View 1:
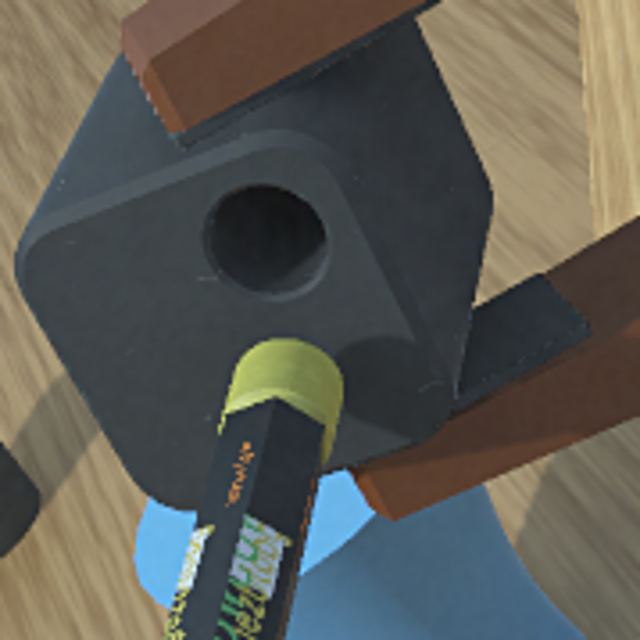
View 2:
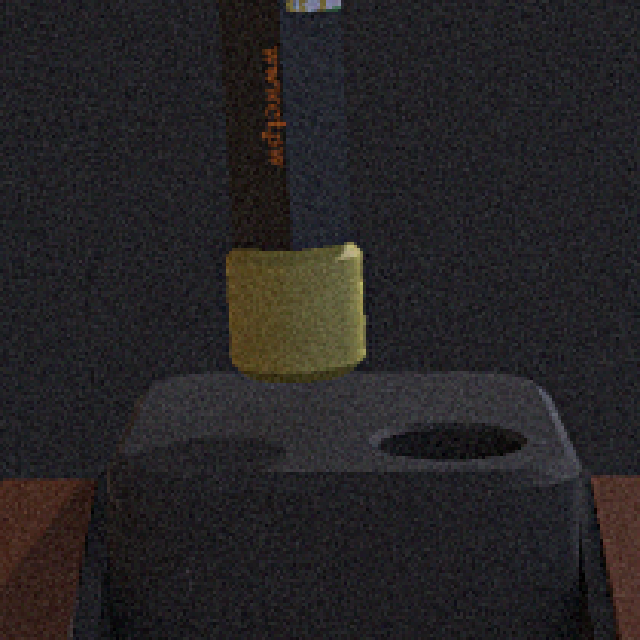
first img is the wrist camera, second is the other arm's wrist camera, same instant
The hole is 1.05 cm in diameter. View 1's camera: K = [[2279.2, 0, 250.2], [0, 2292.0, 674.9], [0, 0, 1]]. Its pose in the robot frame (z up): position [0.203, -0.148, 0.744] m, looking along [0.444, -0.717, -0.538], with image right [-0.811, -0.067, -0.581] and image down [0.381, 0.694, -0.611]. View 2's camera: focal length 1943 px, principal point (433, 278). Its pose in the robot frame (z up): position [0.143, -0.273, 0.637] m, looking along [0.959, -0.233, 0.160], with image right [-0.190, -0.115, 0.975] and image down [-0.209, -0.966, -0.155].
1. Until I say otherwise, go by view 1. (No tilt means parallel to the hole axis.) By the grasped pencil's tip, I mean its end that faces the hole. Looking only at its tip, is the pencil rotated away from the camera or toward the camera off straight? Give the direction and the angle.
Toward the camera, 2°
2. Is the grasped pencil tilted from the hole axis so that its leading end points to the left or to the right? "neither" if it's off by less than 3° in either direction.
neither
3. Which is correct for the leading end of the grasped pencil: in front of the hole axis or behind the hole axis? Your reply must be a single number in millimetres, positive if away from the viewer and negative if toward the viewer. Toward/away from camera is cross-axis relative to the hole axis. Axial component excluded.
+9.5
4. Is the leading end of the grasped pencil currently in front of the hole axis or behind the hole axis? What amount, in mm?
9.5 mm behind
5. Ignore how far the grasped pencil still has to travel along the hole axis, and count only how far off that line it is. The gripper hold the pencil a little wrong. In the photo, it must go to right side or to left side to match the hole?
Left side
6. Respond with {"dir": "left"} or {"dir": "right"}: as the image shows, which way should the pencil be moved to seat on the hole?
{"dir": "left"}
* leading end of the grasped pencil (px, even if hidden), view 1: (290, 379)
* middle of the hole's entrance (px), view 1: (267, 243)
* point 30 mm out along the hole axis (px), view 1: (200, 430)
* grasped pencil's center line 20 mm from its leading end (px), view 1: (255, 516)
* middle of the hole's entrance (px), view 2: (448, 439)
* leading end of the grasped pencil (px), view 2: (298, 371)
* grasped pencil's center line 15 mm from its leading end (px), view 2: (288, 166)
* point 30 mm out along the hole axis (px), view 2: (451, 22)
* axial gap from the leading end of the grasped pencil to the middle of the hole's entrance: 4.7 mm
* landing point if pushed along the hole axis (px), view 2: (299, 433)
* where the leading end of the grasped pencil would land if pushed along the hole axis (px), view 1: (298, 352)
